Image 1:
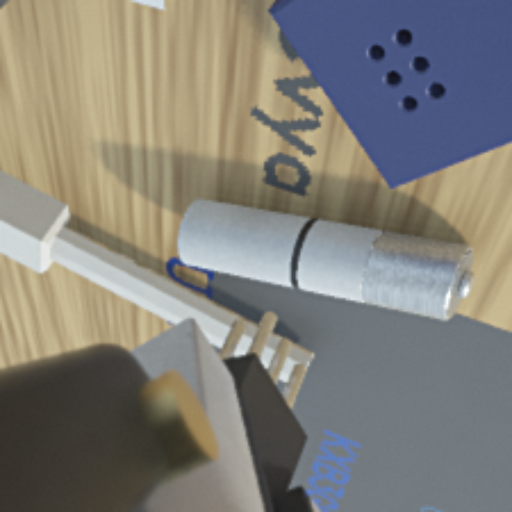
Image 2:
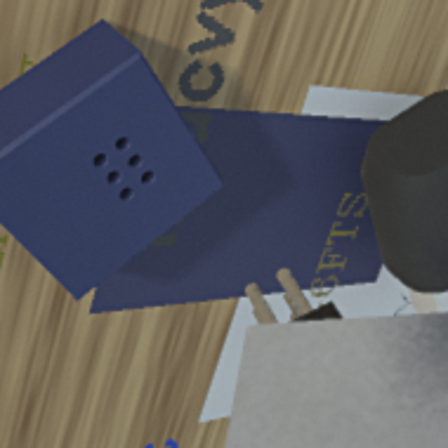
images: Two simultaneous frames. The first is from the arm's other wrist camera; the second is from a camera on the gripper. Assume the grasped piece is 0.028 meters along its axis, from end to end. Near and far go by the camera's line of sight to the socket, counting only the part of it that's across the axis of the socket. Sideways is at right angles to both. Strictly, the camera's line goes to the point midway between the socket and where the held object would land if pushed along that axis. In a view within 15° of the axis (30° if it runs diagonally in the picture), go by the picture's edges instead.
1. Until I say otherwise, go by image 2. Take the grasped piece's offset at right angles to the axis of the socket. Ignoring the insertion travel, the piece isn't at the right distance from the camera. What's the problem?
It's too close to the camera.
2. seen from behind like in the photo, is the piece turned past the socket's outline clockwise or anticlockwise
clockwise
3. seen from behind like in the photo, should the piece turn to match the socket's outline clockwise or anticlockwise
anticlockwise
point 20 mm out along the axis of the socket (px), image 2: [199, 248]
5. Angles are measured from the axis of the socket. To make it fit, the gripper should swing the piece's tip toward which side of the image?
Left
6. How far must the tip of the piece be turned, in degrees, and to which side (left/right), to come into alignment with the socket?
11 degrees, left
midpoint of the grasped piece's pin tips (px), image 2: [274, 302]
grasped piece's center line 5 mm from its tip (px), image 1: [254, 382]
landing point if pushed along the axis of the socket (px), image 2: [120, 144]
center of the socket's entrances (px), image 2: [125, 169]
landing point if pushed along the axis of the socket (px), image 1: [411, 104]
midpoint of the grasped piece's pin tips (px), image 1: [270, 346]
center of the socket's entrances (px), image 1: [405, 72]
